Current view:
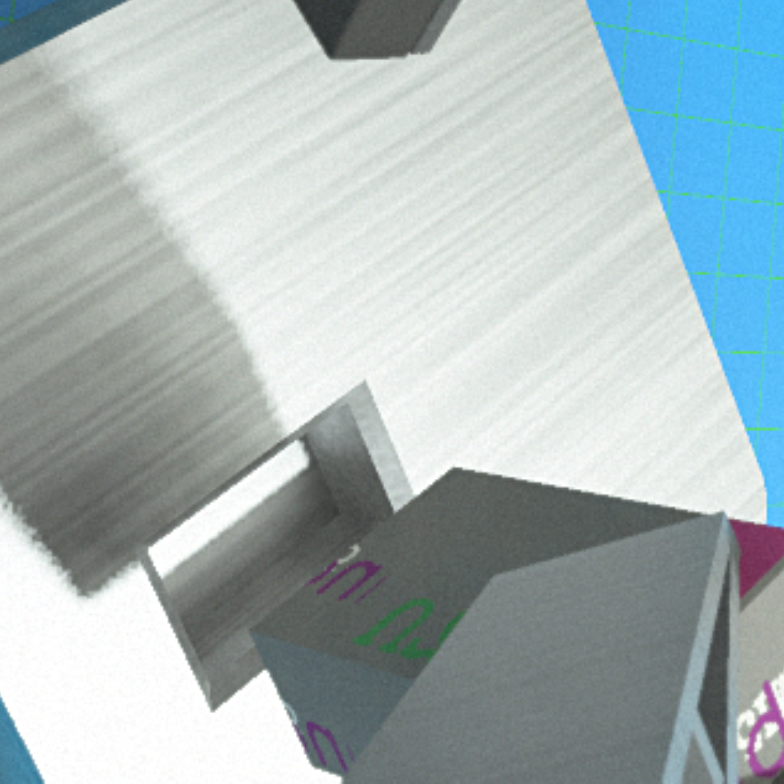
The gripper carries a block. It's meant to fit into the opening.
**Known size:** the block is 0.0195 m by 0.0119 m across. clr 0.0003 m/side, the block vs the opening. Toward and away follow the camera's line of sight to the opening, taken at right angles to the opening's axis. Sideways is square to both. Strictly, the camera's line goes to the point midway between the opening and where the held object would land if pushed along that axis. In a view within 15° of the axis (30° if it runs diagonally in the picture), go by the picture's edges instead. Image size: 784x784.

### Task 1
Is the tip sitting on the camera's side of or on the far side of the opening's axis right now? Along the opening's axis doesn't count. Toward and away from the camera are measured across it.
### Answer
camera's side
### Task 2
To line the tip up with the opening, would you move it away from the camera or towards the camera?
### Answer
away
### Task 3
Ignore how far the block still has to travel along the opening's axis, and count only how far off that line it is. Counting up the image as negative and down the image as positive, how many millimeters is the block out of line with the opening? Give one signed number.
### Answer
+3.4 mm
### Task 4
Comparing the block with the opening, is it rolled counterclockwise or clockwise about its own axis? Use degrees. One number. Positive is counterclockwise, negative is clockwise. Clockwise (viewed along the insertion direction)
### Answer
0.0
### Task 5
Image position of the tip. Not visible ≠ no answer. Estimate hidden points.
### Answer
[381, 610]
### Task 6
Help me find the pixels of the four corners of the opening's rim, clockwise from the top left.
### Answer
[158, 552], [358, 404], [411, 528], [220, 685]
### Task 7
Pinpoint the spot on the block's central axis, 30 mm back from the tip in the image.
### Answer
[654, 684]
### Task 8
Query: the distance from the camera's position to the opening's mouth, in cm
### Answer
18.3 cm
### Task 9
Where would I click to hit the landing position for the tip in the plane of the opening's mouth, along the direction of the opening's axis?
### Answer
[249, 576]
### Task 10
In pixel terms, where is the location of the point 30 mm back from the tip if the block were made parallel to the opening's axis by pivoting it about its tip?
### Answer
[657, 682]
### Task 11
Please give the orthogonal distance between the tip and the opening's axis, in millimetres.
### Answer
4.4 mm
